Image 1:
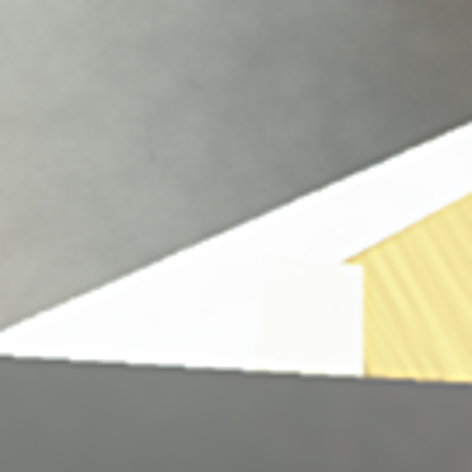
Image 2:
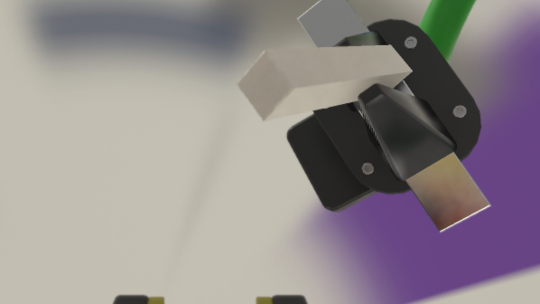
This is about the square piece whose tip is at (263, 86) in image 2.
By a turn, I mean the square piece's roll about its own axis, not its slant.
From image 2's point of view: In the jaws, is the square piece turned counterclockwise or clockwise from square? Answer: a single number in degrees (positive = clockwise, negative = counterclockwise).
-4
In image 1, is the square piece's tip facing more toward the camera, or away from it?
away
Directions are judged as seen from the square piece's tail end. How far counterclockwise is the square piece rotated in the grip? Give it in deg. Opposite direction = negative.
-4
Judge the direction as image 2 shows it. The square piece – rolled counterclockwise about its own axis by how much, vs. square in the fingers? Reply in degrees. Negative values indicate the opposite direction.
4
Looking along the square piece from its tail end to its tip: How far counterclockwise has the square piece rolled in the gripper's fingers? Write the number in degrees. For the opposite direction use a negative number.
-4
